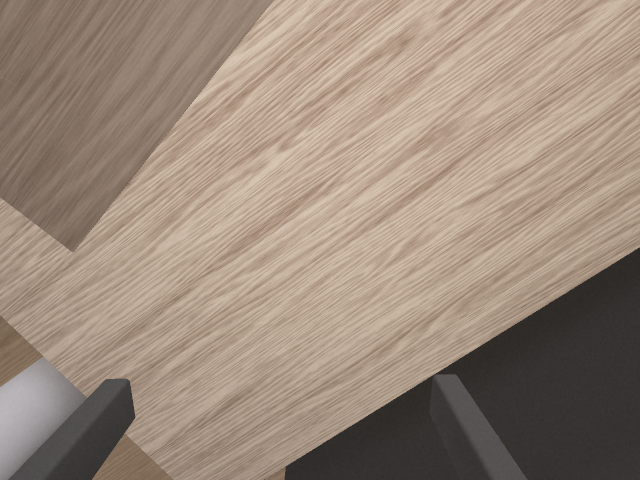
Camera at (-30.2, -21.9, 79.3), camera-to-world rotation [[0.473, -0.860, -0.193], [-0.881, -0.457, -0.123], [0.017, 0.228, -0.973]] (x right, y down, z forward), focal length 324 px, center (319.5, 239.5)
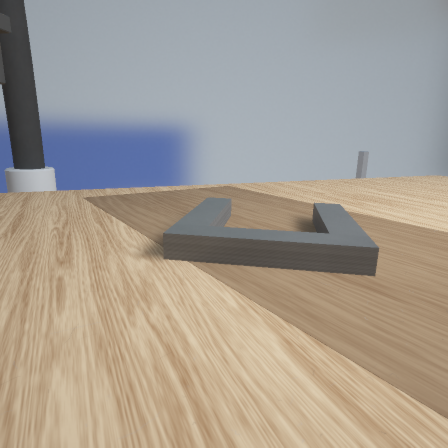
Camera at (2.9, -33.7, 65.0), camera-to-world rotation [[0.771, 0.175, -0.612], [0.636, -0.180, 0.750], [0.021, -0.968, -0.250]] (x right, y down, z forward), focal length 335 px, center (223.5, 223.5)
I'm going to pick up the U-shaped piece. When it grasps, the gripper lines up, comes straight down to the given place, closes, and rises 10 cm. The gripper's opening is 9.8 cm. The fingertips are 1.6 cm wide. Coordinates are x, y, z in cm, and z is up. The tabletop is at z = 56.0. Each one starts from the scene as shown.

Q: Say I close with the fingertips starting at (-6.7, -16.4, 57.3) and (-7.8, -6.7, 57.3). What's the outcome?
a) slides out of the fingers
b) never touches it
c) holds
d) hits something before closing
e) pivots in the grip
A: d

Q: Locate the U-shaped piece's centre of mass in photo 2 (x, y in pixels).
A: (268, 230)

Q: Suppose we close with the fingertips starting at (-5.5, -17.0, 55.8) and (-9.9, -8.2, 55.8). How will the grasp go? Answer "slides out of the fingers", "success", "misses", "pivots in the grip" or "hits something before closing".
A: hits something before closing

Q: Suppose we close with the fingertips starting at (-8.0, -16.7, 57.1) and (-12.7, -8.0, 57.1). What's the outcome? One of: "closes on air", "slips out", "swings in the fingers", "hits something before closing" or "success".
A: success
